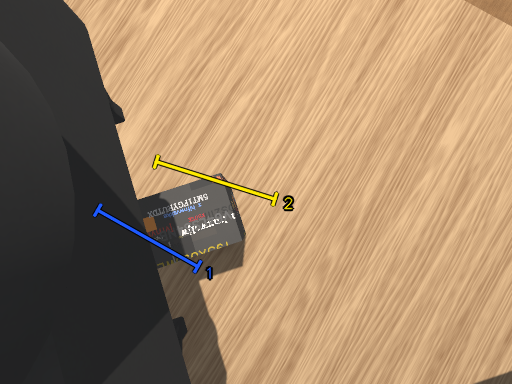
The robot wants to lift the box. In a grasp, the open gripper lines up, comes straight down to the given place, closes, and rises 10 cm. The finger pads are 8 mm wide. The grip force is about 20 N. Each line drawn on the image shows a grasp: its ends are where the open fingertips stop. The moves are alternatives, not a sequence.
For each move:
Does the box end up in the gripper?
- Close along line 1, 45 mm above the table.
No
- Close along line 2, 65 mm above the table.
No
